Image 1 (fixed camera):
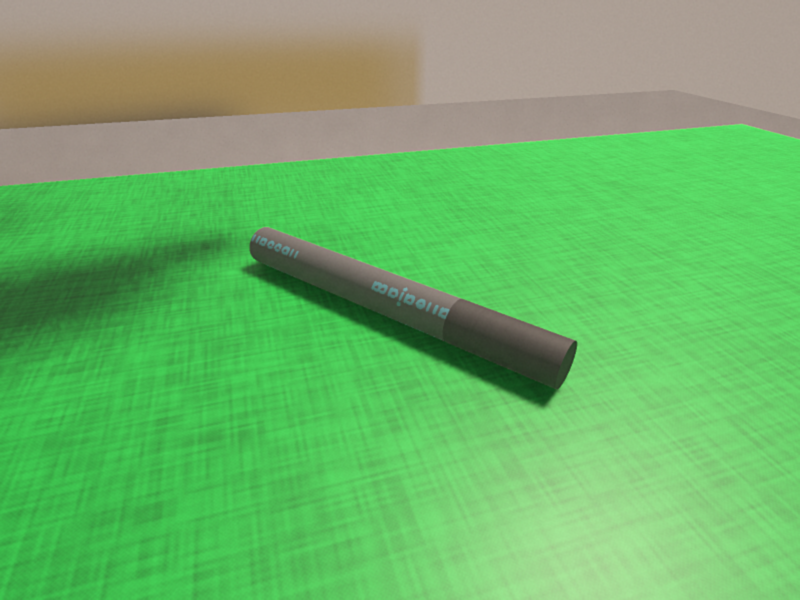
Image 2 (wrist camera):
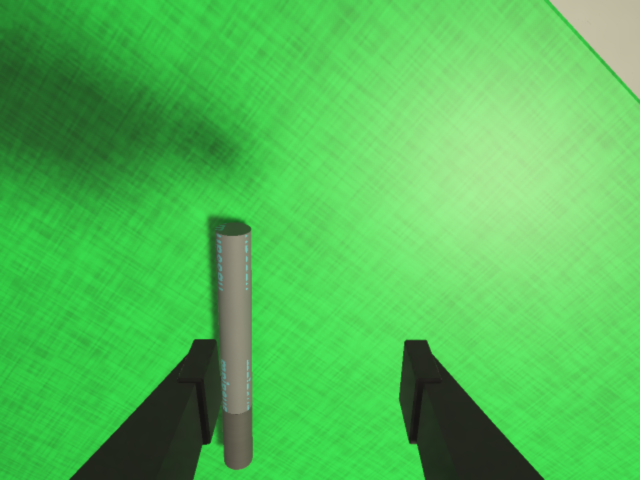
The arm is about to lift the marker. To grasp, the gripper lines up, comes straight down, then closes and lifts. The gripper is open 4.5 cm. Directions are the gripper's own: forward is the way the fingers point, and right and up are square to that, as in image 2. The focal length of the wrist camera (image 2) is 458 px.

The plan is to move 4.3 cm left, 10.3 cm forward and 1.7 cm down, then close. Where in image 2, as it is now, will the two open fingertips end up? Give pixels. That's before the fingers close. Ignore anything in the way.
(173, 255) and (269, 255)

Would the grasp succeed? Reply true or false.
true
